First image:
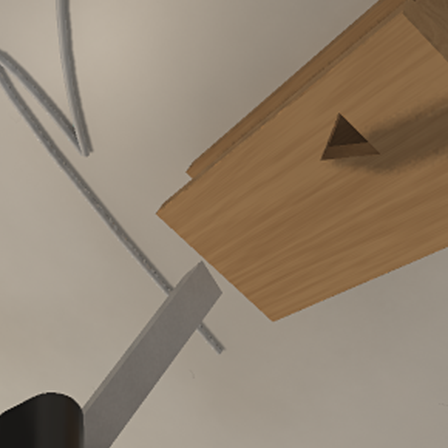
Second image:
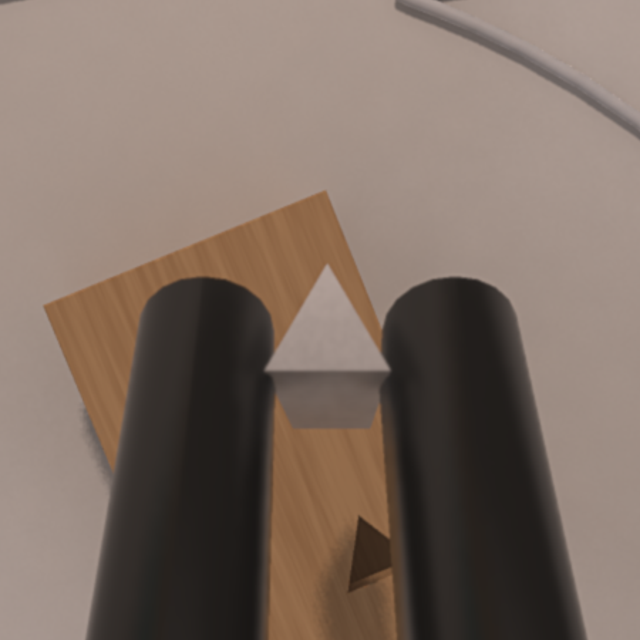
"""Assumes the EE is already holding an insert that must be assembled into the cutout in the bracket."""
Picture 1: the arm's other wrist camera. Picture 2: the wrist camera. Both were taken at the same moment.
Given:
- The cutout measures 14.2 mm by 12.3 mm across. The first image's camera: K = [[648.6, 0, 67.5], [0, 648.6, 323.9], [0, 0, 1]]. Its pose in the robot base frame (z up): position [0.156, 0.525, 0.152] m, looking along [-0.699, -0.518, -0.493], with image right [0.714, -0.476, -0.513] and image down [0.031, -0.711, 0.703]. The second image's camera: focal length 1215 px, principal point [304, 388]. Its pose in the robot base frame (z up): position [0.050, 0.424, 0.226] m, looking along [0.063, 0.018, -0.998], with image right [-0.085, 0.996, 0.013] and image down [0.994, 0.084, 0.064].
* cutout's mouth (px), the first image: [346, 143]
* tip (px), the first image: [202, 276]
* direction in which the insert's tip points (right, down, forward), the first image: [0.60, -0.73, 0.34]
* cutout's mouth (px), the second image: [375, 557]
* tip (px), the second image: [331, 407]
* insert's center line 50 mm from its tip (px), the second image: [329, 364]
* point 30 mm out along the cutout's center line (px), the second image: [389, 596]
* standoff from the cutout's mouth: 34 mm
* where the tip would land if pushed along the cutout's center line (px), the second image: [324, 391]
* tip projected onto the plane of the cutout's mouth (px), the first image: [252, 195]
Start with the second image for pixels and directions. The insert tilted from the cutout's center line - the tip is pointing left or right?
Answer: right
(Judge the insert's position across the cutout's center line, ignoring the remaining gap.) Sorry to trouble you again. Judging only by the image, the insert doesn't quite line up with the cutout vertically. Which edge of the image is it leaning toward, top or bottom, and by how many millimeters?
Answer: Top, 30 mm
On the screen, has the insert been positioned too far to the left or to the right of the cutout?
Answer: It has been positioned too far to the left.
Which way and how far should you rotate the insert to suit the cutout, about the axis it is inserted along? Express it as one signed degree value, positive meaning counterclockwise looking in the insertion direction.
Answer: +22°
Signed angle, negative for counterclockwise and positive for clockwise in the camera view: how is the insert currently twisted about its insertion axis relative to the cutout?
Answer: 22°
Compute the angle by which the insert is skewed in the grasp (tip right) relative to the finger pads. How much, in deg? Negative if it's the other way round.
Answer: 2
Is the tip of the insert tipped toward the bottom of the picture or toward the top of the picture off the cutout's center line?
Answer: down
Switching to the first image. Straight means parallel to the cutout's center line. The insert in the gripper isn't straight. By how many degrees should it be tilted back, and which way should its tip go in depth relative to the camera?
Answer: 9°, tip away from the camera
